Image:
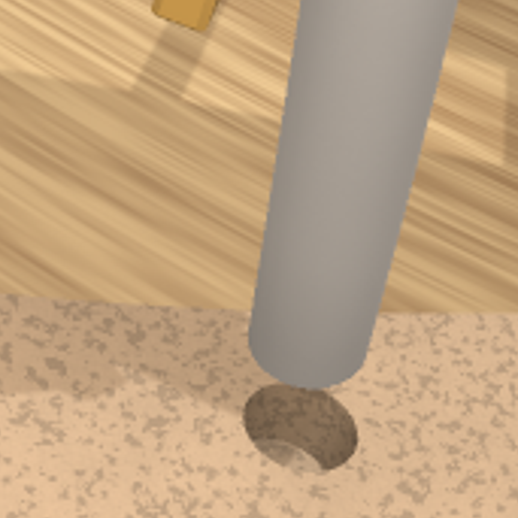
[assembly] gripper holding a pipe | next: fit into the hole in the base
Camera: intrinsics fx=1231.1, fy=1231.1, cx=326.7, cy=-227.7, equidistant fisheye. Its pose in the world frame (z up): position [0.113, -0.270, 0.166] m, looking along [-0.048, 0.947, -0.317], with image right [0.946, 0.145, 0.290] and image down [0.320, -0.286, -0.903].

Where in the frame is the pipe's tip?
(308, 341)
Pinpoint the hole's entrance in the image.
(301, 426)
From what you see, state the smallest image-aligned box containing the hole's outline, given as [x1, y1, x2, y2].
[243, 382, 357, 472]
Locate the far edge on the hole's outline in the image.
(317, 388)
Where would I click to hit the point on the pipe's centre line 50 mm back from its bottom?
(363, 74)
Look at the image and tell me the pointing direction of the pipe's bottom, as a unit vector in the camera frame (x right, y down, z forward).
[-0.14, 0.89, 0.43]
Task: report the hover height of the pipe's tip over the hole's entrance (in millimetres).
13 mm
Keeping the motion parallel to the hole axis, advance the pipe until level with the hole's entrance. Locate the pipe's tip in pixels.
(281, 400)
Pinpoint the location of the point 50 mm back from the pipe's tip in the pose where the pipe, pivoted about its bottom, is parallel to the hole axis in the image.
(427, 57)
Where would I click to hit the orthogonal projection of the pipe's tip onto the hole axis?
(328, 367)
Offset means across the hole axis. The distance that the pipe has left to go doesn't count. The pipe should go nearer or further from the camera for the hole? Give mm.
Nearer, 3 mm.
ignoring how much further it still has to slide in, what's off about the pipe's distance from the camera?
it's too far
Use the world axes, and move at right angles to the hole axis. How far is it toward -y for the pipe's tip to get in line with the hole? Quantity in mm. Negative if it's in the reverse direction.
+4
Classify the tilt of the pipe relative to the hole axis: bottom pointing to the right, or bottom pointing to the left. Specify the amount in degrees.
Right, 7 degrees
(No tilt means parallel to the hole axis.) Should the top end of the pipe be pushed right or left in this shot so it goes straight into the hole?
Right.
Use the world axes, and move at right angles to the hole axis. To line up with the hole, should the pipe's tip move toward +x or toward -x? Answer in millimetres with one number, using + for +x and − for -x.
+4
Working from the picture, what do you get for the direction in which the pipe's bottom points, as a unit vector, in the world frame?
[0.14, 0.14, -0.98]
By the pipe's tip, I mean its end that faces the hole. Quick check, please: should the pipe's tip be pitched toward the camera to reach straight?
Yes
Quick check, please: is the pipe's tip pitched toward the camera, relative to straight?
No
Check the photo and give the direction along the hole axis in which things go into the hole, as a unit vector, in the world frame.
[0.00, 0.00, -1.00]
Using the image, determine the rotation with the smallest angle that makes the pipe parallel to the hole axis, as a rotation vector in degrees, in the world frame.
[-8, 8, 0]
